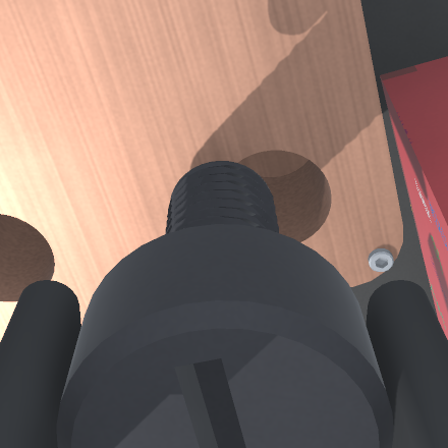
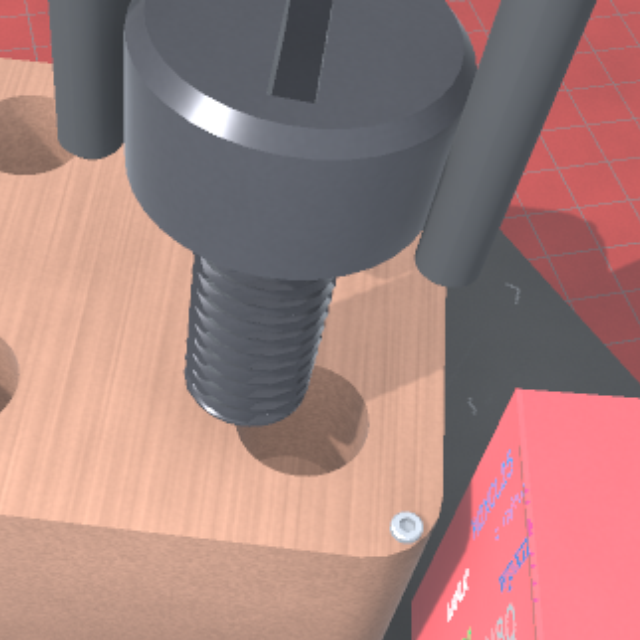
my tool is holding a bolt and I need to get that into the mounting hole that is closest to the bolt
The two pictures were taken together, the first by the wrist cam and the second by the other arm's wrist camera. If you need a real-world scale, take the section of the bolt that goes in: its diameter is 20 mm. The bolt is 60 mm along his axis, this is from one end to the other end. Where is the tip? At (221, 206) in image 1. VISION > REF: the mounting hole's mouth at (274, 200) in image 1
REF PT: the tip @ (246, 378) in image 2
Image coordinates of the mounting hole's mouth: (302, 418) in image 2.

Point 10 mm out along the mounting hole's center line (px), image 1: (276, 229)
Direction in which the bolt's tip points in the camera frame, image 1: [0.00, -0.39, 0.92]
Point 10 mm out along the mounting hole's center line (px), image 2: (308, 381)
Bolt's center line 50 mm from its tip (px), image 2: (291, 106)
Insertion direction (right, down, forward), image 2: [-0.05, 0.48, 0.88]
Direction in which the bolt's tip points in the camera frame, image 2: [-0.11, 0.52, 0.85]
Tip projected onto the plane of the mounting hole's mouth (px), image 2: (245, 393)
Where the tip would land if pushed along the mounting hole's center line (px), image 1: (222, 196)
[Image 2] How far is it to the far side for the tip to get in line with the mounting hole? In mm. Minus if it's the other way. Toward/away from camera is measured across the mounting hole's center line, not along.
-3.4
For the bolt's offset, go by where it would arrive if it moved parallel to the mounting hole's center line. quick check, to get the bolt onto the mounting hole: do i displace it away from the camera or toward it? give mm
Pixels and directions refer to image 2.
toward the camera, 3.4 mm
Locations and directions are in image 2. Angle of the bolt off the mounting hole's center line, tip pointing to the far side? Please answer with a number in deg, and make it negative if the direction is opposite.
-2.9
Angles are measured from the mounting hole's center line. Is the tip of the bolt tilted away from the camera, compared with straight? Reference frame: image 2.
No
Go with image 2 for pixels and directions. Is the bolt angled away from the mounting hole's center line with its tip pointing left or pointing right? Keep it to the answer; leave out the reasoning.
Left
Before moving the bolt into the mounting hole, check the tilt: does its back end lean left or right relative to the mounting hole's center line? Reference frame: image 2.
Right
